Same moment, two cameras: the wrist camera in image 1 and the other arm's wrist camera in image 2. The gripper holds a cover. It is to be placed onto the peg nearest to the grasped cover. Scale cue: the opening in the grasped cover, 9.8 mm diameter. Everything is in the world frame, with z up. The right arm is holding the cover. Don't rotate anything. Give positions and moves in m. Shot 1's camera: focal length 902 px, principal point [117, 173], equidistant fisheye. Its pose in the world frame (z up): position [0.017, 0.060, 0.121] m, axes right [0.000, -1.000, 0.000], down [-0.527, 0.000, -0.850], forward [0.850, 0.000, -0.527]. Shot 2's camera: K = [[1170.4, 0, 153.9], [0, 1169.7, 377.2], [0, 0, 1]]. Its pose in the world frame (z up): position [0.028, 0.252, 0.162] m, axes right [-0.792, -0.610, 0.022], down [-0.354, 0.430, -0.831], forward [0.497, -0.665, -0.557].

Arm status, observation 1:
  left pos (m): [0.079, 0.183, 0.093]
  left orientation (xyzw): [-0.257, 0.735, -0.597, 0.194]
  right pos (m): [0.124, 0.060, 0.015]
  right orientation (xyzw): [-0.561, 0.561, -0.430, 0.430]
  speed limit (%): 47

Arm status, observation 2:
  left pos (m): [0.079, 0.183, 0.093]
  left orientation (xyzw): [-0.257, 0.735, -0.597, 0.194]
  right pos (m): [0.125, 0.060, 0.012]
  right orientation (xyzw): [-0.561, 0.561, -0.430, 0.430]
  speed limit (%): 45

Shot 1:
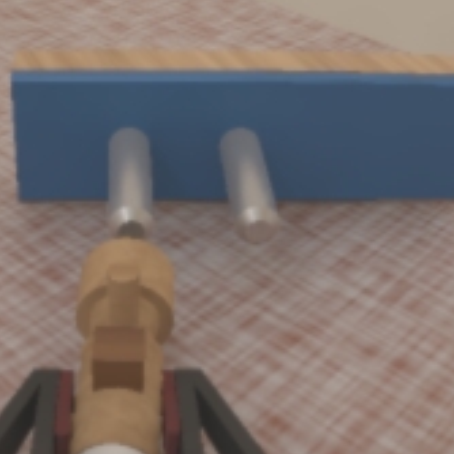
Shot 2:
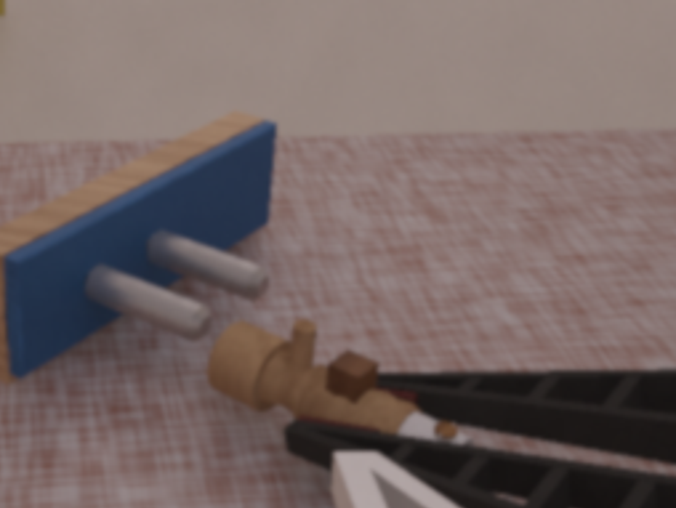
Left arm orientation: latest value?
[-0.257, 0.735, -0.597, 0.194]

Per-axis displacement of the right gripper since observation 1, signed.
[0.001, 0.000, -0.003]
